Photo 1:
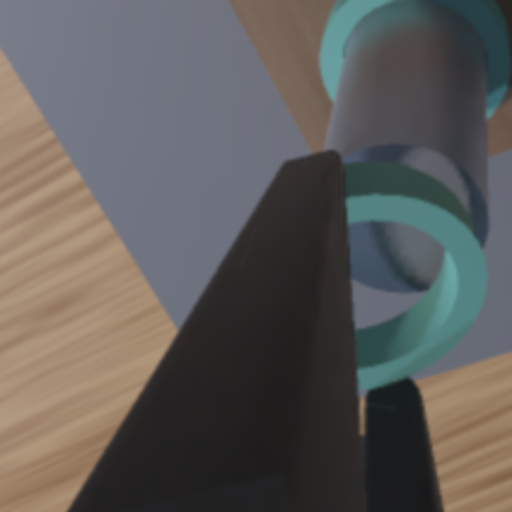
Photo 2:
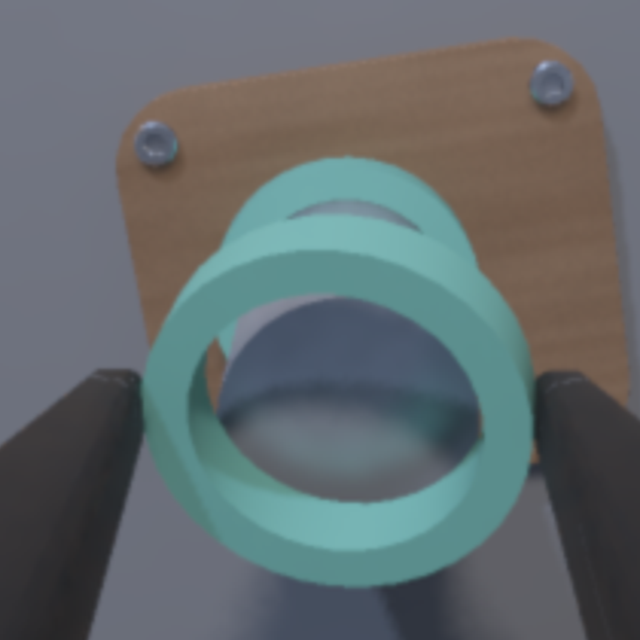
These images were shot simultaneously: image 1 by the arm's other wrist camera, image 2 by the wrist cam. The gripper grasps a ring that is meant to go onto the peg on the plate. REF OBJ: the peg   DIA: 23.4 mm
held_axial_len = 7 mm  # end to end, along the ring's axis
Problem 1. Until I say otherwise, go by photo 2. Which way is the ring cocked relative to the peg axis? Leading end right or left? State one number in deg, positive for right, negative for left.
+9
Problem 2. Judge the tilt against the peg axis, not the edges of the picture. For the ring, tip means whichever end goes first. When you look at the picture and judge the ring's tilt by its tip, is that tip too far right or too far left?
The tip is too far right.
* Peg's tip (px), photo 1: (399, 220)
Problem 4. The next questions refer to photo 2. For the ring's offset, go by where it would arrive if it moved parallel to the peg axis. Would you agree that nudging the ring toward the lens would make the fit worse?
Yes
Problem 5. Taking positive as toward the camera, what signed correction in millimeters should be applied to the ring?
-5.7 mm
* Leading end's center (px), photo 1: (353, 260)
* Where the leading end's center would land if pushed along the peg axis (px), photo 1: (358, 229)
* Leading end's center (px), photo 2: (346, 385)
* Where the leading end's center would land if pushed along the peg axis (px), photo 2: (345, 363)
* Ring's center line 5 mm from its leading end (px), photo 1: (360, 287)
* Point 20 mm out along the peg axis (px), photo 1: (389, 323)
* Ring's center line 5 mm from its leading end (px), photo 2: (336, 416)
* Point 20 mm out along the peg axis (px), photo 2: (349, 513)
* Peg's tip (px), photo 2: (348, 424)
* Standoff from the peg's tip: 6.3 mm
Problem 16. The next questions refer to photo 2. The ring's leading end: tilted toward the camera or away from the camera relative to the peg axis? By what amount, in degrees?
Toward, 13°
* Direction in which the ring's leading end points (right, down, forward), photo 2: [0.15, -0.47, 0.87]
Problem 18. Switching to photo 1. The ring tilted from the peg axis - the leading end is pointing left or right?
Left
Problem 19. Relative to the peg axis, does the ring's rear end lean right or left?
Right
